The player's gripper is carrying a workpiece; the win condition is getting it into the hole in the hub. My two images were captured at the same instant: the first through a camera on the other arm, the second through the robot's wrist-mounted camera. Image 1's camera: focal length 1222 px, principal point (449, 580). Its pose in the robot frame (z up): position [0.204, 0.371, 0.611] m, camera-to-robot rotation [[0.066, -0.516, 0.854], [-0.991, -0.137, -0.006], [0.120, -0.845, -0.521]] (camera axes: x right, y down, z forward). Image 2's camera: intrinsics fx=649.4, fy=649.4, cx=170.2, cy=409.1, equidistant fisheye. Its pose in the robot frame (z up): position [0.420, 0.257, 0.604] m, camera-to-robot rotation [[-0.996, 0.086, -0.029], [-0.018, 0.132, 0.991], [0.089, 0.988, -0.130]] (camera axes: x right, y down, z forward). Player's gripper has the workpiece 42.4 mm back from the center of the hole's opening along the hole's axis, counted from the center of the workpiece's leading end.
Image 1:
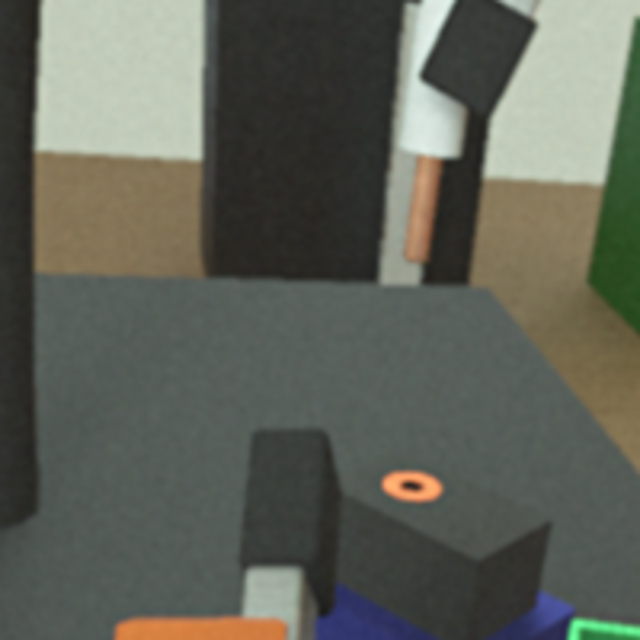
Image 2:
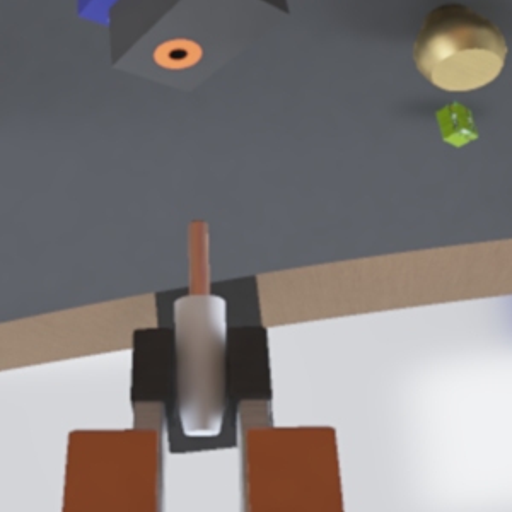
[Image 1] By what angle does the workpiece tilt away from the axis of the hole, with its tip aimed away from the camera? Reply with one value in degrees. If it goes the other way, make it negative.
-5
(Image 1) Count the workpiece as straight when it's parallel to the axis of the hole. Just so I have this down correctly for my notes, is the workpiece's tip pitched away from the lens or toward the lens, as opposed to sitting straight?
Toward
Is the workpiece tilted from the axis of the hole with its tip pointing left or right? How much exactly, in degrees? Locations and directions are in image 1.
Left, 2 degrees
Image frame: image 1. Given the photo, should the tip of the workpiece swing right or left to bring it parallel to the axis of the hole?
Right
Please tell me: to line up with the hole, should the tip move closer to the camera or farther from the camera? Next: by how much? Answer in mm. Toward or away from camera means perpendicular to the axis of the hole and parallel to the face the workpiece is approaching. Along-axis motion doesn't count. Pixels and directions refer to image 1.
Farther, 0.1 mm
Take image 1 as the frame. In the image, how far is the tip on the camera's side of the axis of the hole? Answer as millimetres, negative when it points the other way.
0.1
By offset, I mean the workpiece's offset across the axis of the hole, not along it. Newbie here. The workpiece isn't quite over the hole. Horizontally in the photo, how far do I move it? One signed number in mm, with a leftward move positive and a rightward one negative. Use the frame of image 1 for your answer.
-4.1 mm
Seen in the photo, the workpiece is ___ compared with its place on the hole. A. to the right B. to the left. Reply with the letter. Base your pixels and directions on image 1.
B
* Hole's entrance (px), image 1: (412, 486)
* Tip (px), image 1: (414, 261)
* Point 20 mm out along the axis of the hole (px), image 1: (423, 387)
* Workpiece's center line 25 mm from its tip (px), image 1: (436, 105)
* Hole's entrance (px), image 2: (178, 54)
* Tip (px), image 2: (197, 222)
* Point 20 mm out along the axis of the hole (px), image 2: (186, 123)
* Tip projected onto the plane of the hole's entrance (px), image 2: (178, 64)
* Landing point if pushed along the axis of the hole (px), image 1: (390, 484)
